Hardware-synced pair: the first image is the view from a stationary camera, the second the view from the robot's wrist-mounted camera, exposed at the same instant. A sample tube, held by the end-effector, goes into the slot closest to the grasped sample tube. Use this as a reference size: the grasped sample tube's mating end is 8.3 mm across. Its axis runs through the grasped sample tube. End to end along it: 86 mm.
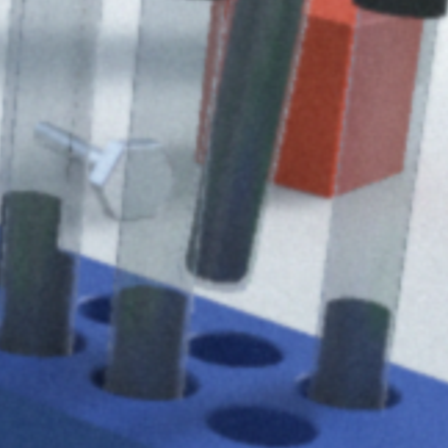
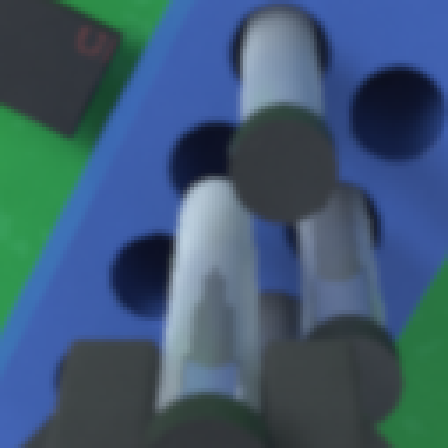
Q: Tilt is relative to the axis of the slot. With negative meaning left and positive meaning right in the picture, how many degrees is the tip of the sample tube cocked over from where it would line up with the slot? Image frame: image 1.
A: -4.8°
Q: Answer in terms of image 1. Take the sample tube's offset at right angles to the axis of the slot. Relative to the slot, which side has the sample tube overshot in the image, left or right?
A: Left
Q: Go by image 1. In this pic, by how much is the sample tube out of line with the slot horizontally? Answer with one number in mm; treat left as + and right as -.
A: +3.0 mm
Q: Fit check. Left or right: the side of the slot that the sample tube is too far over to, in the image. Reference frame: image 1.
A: Left
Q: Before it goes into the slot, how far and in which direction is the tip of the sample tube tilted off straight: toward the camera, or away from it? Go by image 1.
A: 1.5° away from the camera
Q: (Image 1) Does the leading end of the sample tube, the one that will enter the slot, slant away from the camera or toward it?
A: away
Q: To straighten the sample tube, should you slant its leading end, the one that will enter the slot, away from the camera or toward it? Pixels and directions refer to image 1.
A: toward
